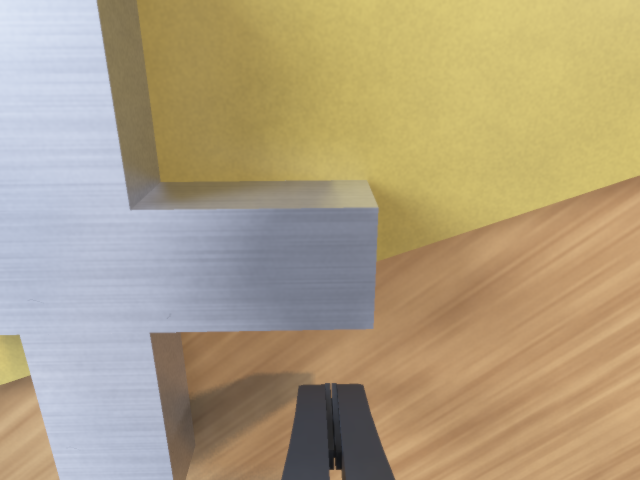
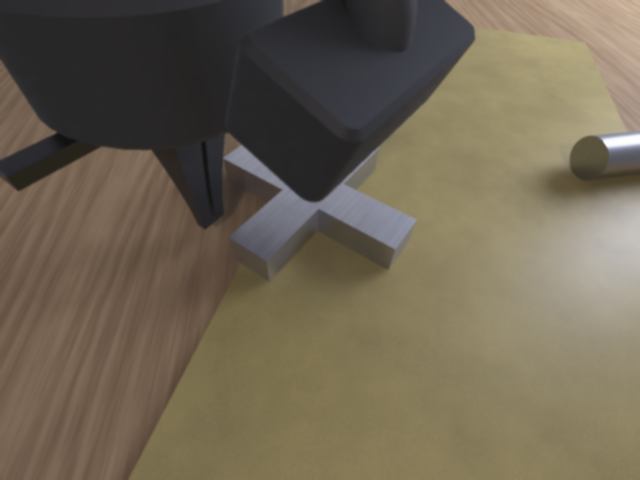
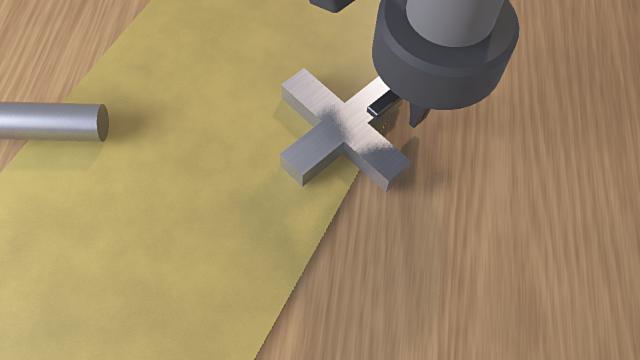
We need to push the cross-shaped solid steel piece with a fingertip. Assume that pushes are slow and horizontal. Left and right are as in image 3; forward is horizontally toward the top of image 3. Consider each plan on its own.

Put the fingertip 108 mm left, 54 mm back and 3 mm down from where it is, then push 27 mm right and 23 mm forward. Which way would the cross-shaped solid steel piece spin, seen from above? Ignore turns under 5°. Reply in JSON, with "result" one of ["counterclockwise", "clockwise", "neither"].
{"result": "neither"}

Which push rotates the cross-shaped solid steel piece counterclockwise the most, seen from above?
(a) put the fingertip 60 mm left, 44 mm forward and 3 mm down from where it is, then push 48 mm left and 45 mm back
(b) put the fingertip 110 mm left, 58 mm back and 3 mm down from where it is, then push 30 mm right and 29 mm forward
(a)

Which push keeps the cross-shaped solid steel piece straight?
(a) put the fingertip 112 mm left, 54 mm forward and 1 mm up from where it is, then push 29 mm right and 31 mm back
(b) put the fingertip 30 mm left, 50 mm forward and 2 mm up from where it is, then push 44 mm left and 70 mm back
(a)

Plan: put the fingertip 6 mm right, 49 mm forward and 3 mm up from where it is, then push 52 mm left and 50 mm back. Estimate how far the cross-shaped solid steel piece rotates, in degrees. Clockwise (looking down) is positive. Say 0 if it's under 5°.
0

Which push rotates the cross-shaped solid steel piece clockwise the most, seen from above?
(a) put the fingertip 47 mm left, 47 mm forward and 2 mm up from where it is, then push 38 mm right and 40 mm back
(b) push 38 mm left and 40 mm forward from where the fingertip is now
(a)

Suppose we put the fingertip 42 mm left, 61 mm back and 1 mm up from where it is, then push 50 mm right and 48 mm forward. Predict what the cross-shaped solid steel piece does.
It slides, and turns counterclockwise by about 45° (seen from above).

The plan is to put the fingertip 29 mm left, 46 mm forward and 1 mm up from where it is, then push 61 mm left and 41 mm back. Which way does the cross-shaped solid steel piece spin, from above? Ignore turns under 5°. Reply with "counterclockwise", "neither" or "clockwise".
counterclockwise

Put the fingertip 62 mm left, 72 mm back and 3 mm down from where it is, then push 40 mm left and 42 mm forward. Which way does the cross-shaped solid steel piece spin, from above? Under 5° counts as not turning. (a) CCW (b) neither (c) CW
c

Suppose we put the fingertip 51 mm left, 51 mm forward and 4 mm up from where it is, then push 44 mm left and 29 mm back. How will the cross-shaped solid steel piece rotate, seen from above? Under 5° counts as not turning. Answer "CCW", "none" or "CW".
CCW

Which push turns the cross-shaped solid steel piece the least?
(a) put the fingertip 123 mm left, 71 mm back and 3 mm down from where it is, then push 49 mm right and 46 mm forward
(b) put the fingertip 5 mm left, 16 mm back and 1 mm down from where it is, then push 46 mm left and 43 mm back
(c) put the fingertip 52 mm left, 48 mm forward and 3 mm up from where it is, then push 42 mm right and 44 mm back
(a)
